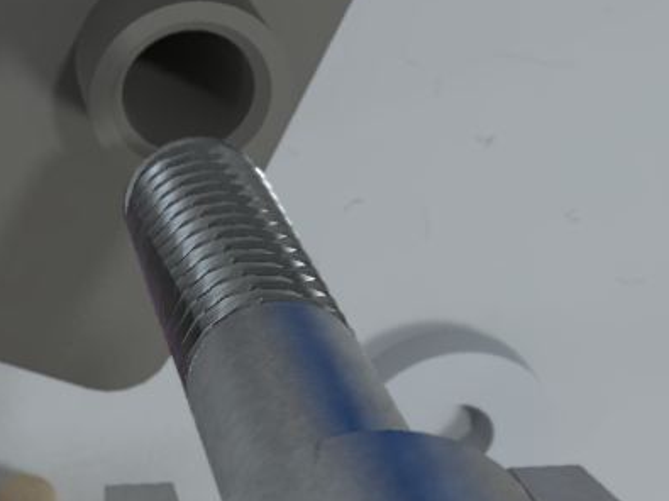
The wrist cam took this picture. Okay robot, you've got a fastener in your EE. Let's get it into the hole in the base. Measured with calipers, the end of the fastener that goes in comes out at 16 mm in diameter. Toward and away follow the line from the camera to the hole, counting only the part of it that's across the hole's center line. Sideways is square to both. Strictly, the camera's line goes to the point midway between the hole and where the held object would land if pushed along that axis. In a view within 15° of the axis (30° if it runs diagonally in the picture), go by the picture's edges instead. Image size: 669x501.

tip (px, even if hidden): [193, 199]
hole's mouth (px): [190, 97]
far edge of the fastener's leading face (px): [217, 251]
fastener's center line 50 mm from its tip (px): [318, 473]
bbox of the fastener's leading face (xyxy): [127, 138, 258, 257]
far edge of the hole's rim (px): [215, 151]
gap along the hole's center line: 19.6 mm
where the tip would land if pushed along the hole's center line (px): [161, 125]
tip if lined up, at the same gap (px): [226, 167]
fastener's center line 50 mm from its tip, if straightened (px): [321, 494]
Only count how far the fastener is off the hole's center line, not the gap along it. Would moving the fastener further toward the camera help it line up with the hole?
Yes
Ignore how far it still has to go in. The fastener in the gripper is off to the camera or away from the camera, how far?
Away from the camera, 1.9 mm.
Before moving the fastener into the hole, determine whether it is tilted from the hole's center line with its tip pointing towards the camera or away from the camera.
away
